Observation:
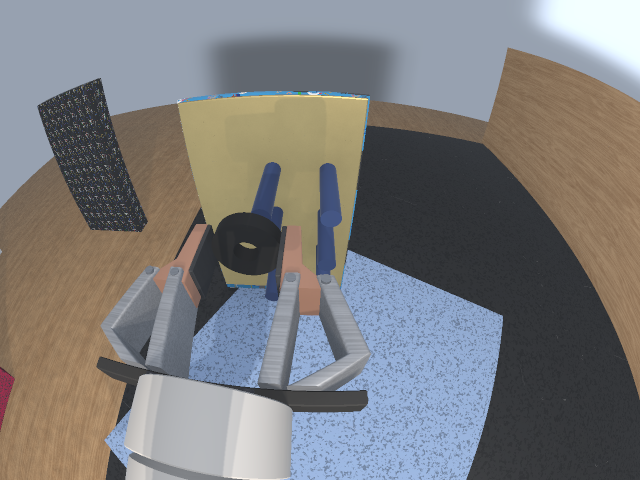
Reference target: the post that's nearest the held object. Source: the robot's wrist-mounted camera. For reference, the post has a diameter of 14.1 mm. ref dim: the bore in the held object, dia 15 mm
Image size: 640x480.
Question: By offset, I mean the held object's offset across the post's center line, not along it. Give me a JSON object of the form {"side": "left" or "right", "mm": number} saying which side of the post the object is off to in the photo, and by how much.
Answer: {"side": "left", "mm": 3}
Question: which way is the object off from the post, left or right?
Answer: left
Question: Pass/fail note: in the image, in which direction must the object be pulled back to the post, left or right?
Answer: Right
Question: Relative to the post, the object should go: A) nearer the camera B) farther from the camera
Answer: B
